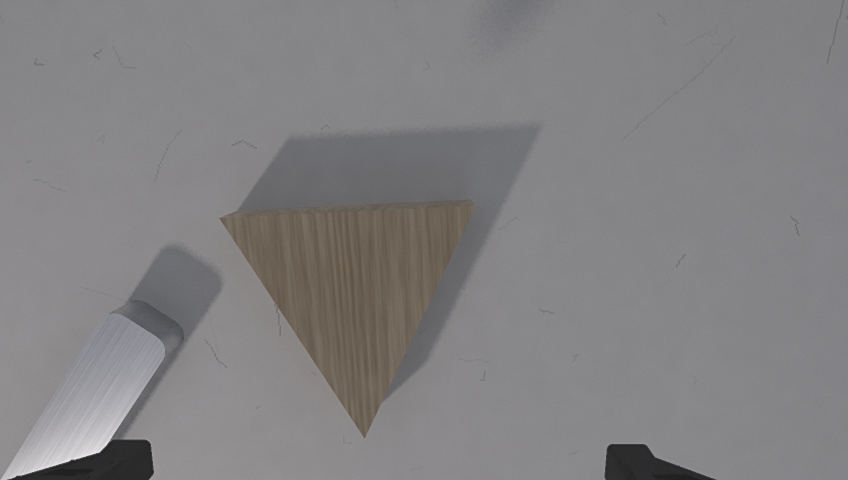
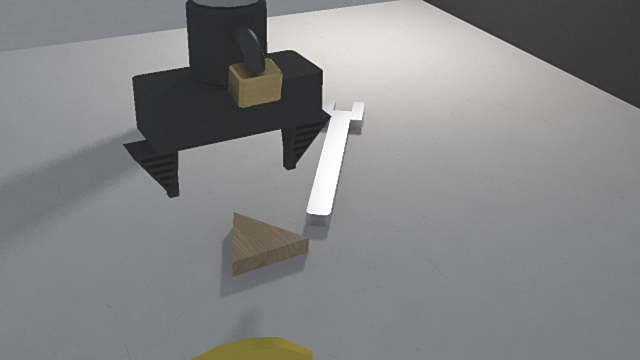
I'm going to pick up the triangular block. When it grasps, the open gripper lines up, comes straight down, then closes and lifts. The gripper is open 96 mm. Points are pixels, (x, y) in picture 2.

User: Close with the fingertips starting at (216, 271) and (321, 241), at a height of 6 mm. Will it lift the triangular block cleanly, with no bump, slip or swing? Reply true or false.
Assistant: true

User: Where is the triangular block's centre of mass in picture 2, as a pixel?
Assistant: (258, 243)
